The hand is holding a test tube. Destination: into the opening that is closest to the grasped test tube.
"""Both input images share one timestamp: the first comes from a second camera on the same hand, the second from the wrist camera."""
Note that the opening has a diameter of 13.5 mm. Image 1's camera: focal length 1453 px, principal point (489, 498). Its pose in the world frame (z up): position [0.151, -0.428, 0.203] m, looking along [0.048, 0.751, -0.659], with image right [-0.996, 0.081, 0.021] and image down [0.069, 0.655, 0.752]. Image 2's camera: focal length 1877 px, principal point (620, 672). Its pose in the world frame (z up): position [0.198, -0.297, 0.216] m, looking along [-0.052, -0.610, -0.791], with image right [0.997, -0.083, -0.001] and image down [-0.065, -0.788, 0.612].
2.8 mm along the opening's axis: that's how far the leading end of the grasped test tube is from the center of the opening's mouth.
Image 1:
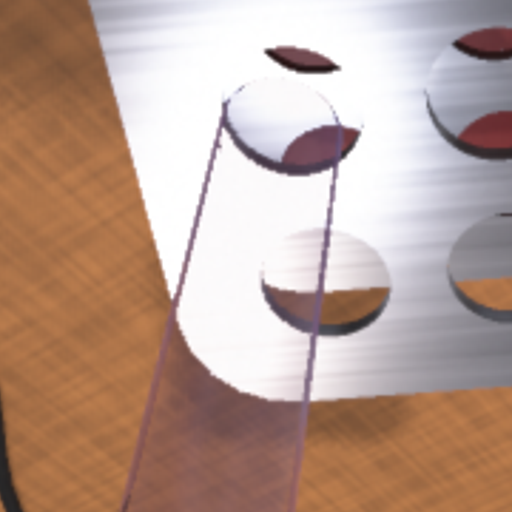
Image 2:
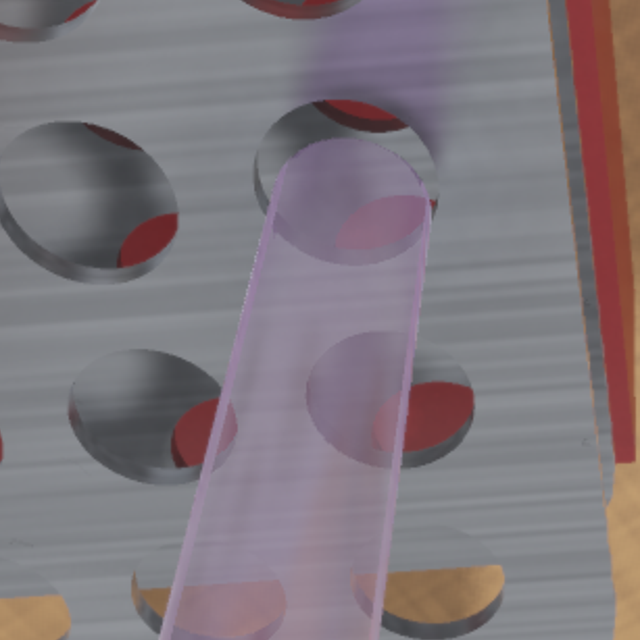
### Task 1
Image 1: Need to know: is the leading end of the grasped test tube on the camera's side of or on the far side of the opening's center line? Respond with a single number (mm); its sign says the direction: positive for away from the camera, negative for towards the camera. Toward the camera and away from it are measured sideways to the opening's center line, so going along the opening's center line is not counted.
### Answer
0
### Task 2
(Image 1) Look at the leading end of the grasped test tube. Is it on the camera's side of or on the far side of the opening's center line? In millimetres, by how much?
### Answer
0 mm
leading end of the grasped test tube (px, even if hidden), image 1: (281, 128)
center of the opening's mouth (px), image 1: (292, 113)
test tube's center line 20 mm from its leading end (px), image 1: (258, 250)
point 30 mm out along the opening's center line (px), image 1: (259, 299)
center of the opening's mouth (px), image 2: (346, 185)
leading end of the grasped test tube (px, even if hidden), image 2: (353, 204)
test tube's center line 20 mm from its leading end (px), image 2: (323, 361)
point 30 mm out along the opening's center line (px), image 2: (297, 430)
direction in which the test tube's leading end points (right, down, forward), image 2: [-0.01, -0.69, 0.73]
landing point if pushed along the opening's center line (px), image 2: (356, 184)
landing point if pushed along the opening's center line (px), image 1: (284, 113)
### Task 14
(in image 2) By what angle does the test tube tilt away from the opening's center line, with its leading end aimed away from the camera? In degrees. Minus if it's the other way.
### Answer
0
